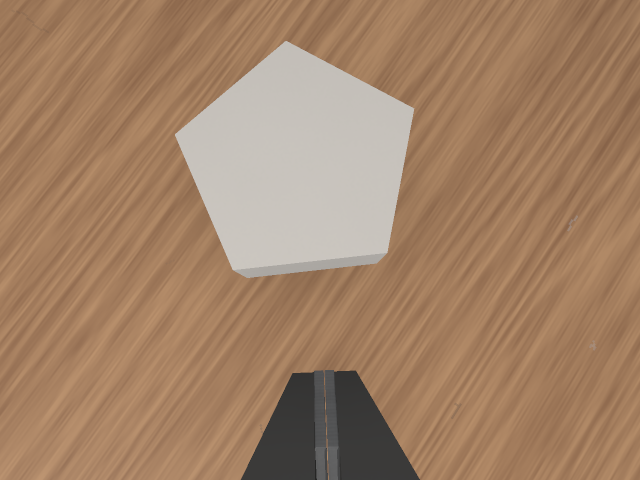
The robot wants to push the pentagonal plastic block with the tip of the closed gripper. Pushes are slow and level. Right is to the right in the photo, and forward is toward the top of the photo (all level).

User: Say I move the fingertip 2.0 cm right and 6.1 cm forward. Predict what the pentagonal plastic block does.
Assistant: It slides, and turns counterclockwise by about 45° (seen from above).

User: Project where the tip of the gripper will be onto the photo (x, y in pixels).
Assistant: [398, 156]

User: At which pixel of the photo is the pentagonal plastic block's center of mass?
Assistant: [300, 172]

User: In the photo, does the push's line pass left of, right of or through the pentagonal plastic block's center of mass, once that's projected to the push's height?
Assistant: Right of it
